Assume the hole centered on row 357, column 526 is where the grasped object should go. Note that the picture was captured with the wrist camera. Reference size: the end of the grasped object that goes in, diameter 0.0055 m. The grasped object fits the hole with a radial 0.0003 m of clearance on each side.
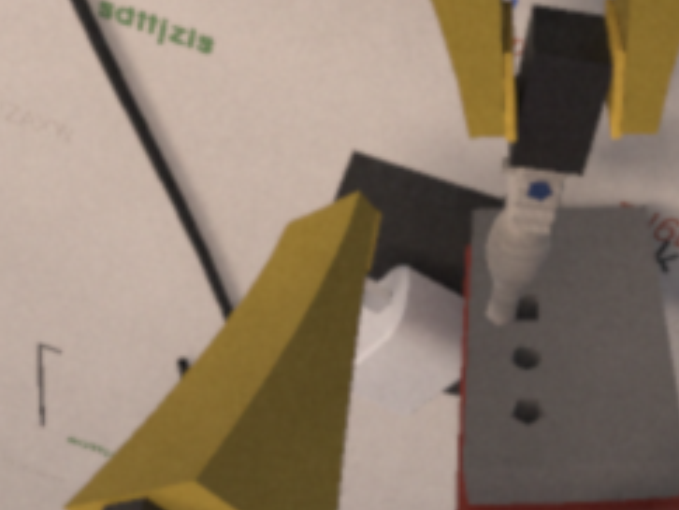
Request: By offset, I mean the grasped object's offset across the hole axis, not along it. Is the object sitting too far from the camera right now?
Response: No
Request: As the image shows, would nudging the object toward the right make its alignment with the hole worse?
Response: No
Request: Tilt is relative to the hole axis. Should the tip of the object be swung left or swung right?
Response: It should be swung right.
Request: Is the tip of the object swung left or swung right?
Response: It's swung left.
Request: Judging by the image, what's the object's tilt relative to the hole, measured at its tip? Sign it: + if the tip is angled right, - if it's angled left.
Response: -12°
